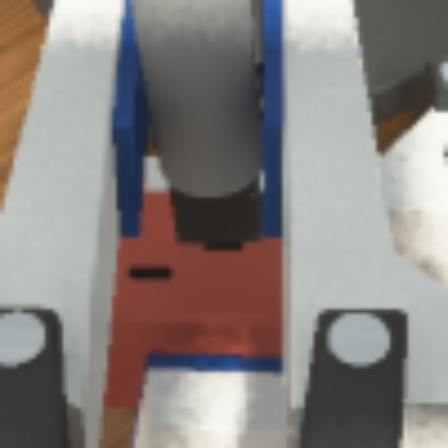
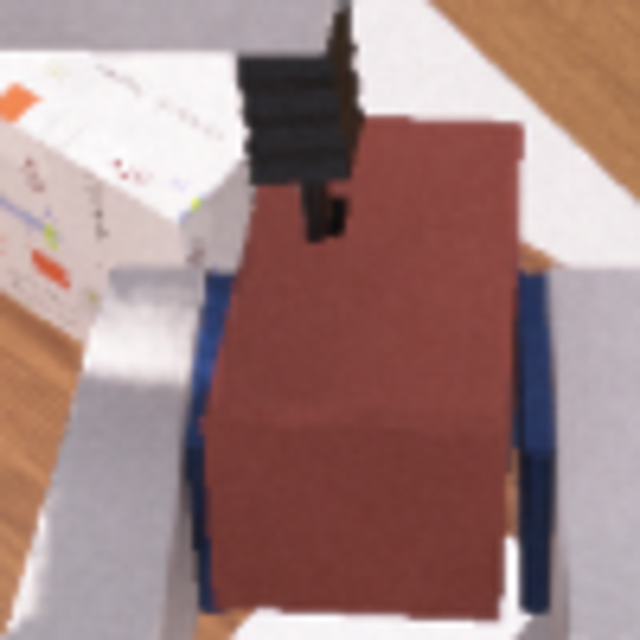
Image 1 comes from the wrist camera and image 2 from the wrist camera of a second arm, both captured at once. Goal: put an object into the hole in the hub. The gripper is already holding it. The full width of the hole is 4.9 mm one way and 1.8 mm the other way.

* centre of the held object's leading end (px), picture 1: [224, 246]
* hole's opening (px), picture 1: [150, 272]
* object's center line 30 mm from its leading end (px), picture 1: [200, 69]
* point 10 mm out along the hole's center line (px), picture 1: [152, 211]
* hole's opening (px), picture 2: [333, 216]
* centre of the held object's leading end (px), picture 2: [319, 227]
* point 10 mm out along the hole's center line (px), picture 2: [330, 88]
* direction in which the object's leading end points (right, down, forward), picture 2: [0.10, 0.93, 0.36]
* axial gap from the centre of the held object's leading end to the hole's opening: 4.8 mm
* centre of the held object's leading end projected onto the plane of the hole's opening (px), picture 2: [321, 289]
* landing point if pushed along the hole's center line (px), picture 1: [222, 275]

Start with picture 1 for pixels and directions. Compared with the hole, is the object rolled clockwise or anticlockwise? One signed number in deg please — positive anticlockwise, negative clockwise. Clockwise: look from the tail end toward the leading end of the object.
0

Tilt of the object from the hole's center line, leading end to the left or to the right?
right

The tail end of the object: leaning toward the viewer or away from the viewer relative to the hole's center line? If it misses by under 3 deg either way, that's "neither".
toward
